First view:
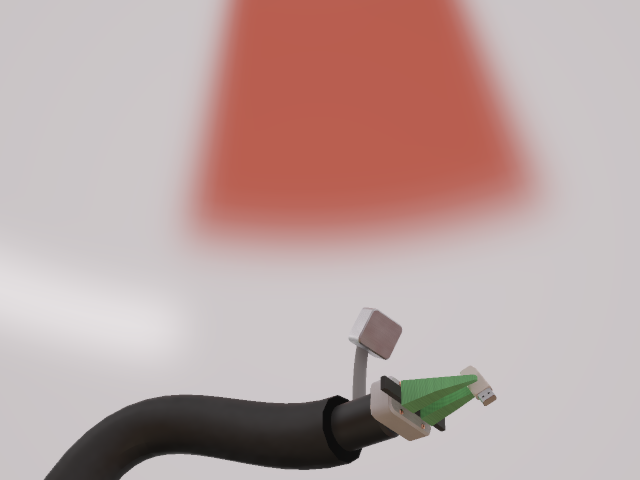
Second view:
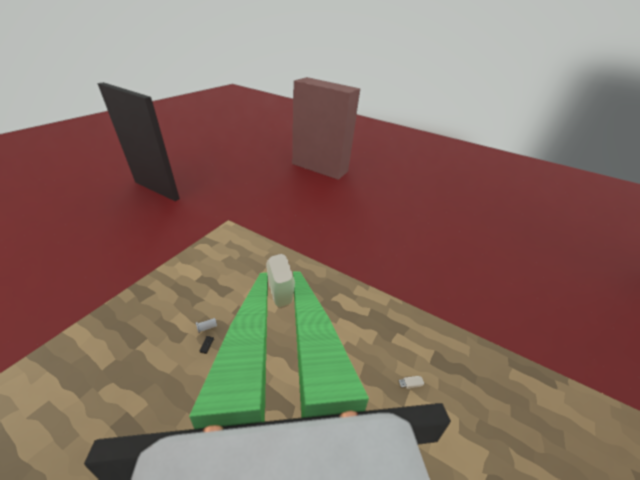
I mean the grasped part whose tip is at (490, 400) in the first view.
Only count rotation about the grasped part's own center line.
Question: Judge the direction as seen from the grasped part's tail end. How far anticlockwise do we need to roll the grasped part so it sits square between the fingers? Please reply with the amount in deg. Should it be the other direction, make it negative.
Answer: -16

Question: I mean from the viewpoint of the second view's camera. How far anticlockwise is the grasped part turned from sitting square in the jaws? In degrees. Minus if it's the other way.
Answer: 16

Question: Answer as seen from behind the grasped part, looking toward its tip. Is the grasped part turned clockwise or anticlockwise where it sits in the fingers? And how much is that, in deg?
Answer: 16° anticlockwise

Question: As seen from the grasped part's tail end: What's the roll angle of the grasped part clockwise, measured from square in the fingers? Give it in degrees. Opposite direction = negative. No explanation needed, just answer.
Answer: -16
